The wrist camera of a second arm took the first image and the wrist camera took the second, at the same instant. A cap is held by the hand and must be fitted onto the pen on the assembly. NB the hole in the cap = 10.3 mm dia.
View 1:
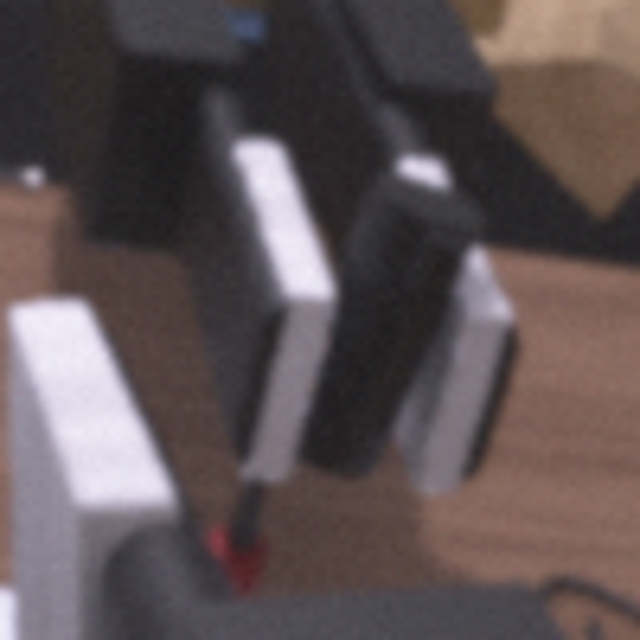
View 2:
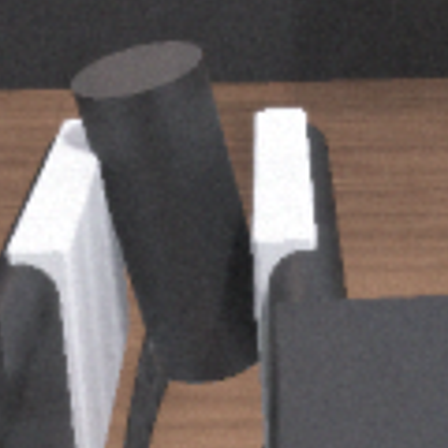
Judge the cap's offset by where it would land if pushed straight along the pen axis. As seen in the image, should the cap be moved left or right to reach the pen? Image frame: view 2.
Right
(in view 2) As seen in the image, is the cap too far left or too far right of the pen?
Too far left
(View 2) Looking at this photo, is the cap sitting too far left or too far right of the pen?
It's sitting too far left.
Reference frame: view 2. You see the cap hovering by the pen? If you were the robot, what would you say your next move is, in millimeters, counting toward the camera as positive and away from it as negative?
+3 mm
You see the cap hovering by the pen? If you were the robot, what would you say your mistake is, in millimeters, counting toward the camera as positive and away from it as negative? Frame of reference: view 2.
-3 mm
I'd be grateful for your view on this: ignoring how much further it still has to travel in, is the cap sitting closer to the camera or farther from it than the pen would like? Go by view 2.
farther
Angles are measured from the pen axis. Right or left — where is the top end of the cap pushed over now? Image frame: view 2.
It is pushed over to the left.
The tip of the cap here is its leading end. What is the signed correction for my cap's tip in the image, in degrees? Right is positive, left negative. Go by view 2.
-10°
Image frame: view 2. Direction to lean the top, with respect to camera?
Away from the camera.
